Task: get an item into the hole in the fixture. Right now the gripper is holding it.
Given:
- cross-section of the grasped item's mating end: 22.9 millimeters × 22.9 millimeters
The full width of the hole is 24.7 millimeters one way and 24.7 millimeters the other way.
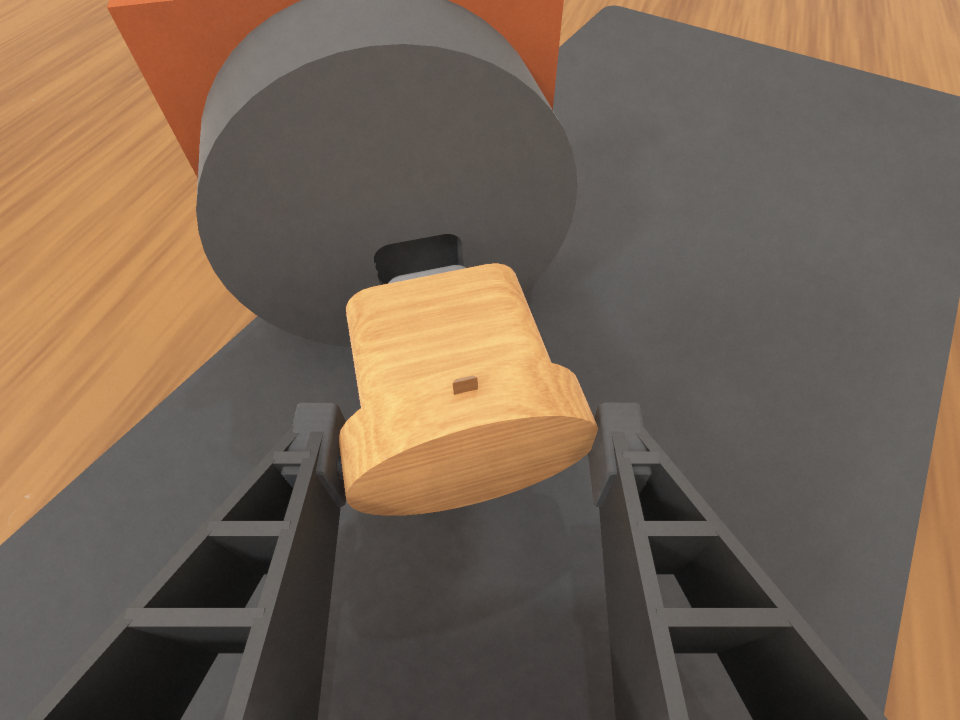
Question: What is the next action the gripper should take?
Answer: It's lined up and straight, so guide it straight in.
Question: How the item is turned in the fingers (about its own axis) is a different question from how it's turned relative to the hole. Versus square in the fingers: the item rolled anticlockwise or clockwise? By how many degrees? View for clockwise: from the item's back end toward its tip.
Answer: 0°
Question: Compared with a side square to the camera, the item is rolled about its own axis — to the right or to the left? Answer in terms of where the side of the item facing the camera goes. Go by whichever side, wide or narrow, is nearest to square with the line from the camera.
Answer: Right
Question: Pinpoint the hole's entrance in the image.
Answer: [421, 271]
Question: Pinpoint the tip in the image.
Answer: [430, 297]
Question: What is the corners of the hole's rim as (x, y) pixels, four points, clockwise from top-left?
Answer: [370, 247], [461, 230], [465, 291], [385, 307]
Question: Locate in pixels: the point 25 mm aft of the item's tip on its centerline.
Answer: [450, 371]
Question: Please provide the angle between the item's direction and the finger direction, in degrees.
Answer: 15
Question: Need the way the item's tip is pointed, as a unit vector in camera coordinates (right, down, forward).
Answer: [-0.26, -0.79, 0.55]
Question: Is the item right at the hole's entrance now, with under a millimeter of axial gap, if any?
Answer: No
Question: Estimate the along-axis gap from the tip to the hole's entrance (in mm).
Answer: 10.5
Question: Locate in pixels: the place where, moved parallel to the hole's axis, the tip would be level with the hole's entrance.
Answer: [423, 270]
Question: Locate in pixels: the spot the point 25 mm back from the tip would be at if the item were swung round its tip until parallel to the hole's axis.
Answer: [450, 371]
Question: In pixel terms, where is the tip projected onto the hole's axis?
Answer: [428, 298]
